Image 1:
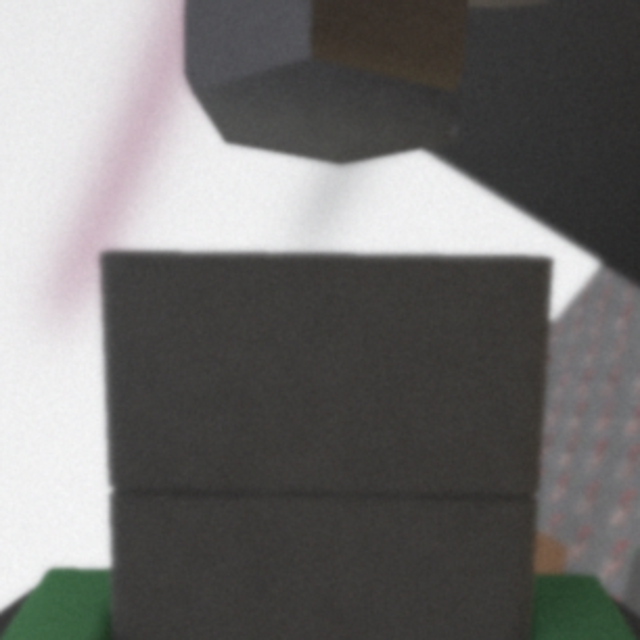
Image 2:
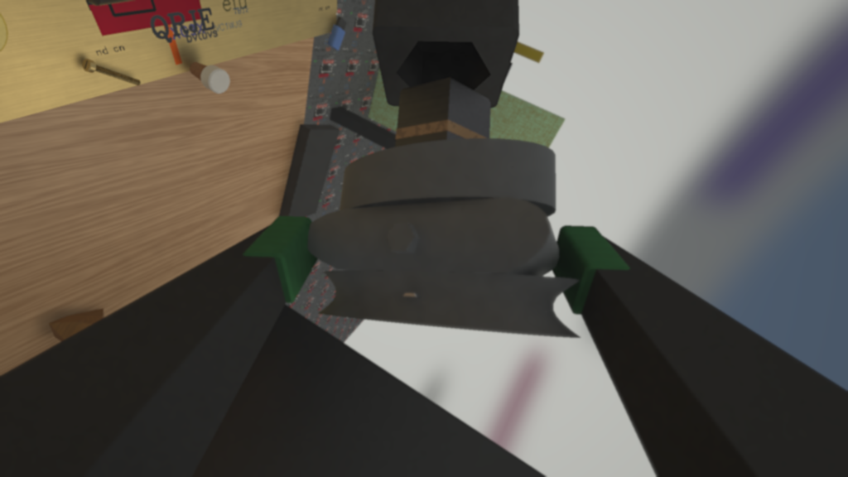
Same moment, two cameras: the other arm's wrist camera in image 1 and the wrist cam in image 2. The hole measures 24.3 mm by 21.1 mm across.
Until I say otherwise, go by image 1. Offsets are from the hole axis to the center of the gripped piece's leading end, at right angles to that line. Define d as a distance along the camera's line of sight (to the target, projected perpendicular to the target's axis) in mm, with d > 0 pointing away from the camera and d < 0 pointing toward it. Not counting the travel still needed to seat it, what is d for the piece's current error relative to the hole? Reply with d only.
-3.3
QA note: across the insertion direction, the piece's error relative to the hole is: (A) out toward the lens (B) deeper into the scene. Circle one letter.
A
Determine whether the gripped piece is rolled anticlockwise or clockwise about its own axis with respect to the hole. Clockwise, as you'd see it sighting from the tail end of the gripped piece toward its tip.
anticlockwise
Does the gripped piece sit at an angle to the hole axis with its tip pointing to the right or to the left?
left
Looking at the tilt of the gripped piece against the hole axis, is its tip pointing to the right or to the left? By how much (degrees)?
2 degrees left
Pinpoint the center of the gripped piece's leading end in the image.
(328, 120)
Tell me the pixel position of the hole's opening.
(325, 286)
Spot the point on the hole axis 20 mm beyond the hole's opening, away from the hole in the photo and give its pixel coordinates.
(329, 26)
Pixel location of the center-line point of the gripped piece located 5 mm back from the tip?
(331, 50)
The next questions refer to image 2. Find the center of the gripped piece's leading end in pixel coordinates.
(442, 108)
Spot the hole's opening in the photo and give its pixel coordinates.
(443, 73)
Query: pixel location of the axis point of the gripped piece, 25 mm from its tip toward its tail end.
(435, 208)
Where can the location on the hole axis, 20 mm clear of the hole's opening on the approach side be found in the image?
(441, 145)
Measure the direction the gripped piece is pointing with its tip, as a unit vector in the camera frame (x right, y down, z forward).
[0.07, -0.98, 0.20]
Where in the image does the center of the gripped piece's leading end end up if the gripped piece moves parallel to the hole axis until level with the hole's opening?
(443, 64)
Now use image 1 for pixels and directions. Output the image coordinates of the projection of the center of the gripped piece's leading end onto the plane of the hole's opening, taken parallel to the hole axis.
(326, 279)
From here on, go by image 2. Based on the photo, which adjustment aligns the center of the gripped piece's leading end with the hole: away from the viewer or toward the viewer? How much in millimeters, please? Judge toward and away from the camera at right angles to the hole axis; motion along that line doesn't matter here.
3.3 mm away
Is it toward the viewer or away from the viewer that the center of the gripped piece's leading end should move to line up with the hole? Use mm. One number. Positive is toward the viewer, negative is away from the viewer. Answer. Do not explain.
-3.3
